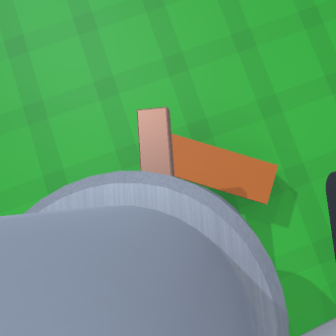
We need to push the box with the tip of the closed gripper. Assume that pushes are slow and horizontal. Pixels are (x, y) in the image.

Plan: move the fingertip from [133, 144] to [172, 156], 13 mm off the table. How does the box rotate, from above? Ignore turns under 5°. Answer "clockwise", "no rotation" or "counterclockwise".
no rotation
